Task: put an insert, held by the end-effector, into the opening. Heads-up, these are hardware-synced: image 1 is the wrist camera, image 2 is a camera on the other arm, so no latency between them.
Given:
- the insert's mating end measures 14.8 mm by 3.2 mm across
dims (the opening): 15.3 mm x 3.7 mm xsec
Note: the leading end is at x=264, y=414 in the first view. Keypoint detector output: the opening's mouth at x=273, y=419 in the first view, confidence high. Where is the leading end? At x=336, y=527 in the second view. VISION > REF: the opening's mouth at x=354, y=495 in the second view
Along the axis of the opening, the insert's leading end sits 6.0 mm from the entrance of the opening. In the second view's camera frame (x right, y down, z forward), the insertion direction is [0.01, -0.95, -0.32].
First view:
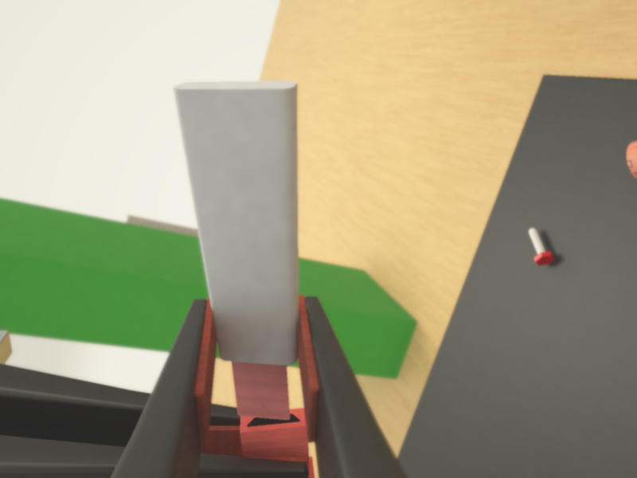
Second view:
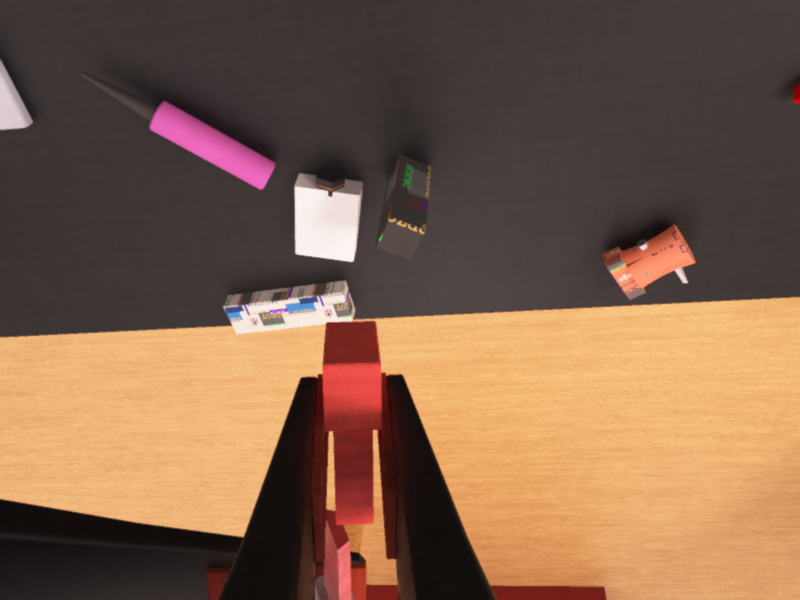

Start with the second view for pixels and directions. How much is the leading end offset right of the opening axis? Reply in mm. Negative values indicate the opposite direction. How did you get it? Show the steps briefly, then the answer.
Leading end at x=336, y=527, opening at x=354, y=495
Gap along the axis ≈ 6.0 mm
Pushed straight in, it lands at x=335, y=502
Its miss has a component of 18.7 px left
Scale that way ≈ 4.84 px/mm
Offset = 18.7 / 4.84 = 3.9 mm
Final answer: -3.9
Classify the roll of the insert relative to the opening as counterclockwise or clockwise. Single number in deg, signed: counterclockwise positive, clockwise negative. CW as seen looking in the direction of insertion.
-14
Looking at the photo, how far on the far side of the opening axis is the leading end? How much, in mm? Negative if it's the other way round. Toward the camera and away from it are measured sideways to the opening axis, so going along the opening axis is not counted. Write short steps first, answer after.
The second view: leading end at x=336, y=527, opening at x=354, y=495
The first view: leading end at x=264, y=414, opening at x=273, y=419
Let g be the gap along the axis, d the offset away from the second view's camera, and s the offset to the right in the second view
s ≈ -3.9 mm
In the second view it looks 6.1 mm out along the axis: 0.83 g - 0.56 d - 0.01 s = 6.1
In the first view it looks -2.2 mm across the axis (right is positive): 1.0 d + 0.04 s = -2.2
Solving: g = 5.9 mm, d = -2.0 mm
Final answer: -2.0
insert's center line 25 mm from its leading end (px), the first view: x=258, y=339
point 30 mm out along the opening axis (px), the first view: x=266, y=333
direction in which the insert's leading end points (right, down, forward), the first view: [0.03, 0.90, 0.43]
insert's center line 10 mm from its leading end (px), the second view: x=337, y=566
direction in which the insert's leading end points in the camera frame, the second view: [0.01, -0.95, -0.32]
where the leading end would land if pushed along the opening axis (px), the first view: x=266, y=430
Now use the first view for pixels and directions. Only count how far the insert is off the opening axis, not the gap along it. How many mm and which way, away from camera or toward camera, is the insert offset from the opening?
3.8 mm toward the camera.
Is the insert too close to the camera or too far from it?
Too close
